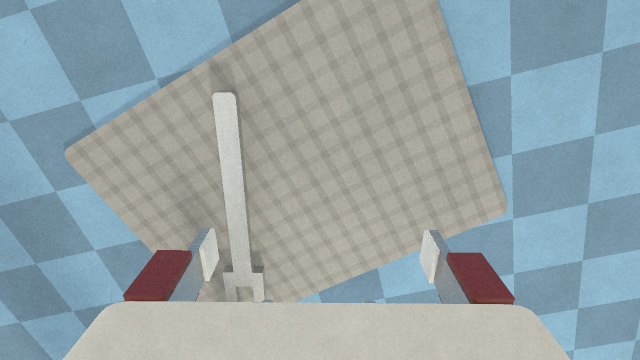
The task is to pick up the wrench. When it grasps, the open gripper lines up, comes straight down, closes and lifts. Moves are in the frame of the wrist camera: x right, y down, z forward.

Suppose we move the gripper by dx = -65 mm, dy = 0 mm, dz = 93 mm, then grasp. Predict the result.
It's held firmly, and lifts cleanly.
